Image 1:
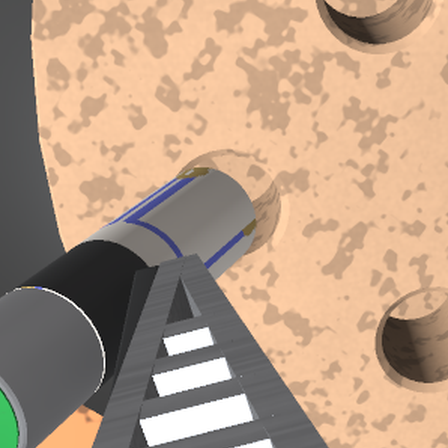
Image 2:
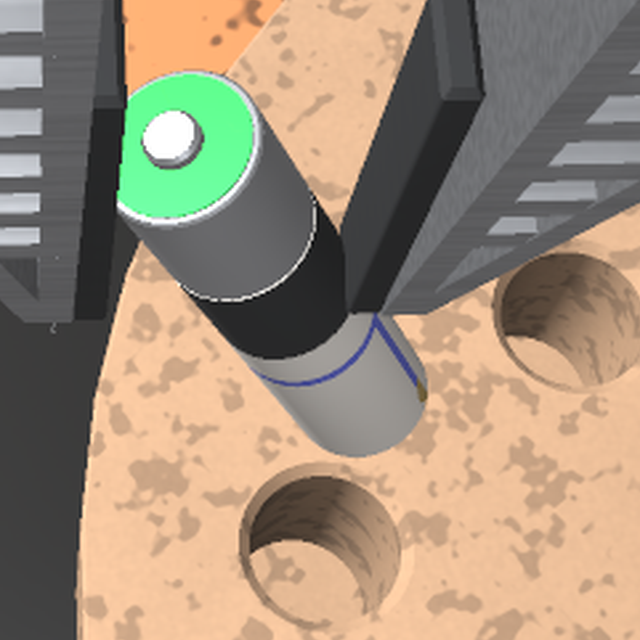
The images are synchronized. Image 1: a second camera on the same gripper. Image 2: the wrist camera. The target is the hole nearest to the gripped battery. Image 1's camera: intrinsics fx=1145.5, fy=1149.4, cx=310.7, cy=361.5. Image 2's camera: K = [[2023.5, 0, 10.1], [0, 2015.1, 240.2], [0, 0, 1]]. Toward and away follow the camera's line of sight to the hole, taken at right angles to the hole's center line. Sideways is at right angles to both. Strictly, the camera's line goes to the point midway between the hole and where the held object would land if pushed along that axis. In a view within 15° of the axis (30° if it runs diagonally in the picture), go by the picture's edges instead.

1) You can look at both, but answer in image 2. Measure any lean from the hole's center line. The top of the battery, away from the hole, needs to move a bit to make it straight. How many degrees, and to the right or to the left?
21° to the right
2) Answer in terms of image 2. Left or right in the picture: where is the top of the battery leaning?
Left
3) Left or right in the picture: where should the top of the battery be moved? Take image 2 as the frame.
Right
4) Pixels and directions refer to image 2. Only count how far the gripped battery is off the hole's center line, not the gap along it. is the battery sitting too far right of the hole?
no
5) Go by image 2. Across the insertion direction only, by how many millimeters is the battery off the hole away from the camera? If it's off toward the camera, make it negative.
+5.7 mm
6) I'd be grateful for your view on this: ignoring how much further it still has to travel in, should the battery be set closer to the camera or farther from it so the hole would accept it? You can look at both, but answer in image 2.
closer
